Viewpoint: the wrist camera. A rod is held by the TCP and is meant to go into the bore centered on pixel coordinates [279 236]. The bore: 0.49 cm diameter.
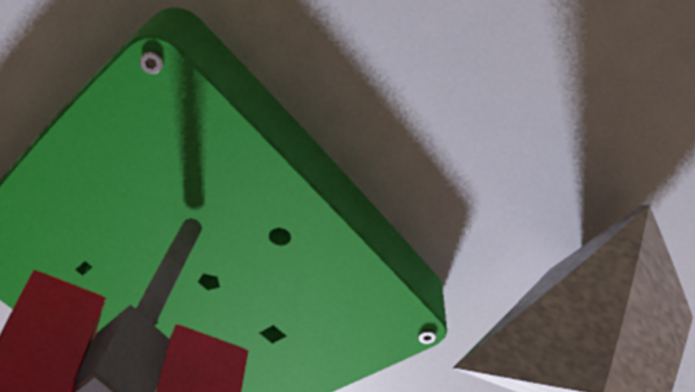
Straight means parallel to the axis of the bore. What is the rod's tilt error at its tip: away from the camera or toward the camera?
The tip is off by 8° away from the camera.
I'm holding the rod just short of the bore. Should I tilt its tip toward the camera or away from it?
Toward the camera.
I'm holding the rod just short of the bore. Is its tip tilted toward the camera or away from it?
Away from the camera.
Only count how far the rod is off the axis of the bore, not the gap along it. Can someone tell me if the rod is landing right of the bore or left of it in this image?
It's landing left of it.
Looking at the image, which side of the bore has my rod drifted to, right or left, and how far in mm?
Left, 18.2 mm
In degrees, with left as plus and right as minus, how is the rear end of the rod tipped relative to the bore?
+4°
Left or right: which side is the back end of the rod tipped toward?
Left
